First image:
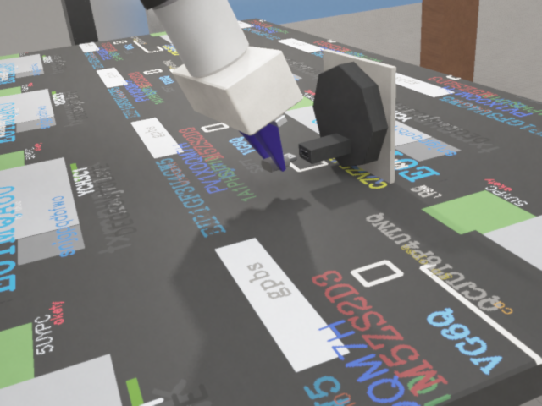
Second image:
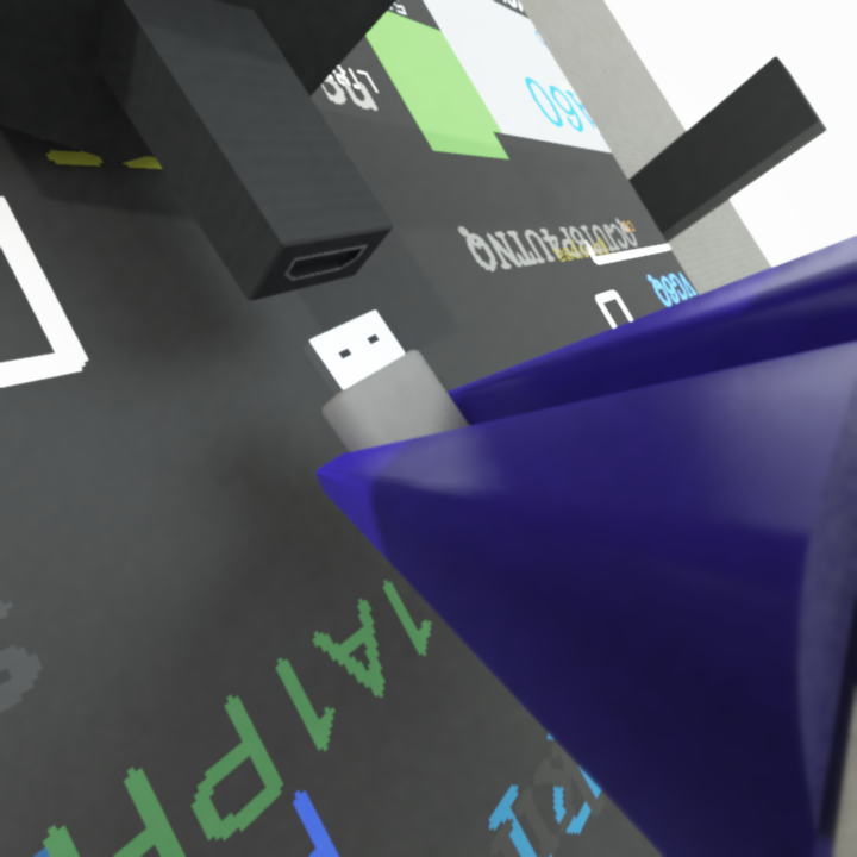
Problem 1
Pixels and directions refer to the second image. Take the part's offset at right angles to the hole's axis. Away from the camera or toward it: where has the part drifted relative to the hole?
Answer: Toward it
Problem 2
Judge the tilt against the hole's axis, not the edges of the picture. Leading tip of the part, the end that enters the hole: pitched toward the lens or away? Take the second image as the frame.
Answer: Toward the lens
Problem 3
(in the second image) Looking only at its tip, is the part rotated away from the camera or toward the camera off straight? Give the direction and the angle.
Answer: Toward the camera, 3°
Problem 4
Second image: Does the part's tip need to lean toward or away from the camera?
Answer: It needs to lean away from the camera.
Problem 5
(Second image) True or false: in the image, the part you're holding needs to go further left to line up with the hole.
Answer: False
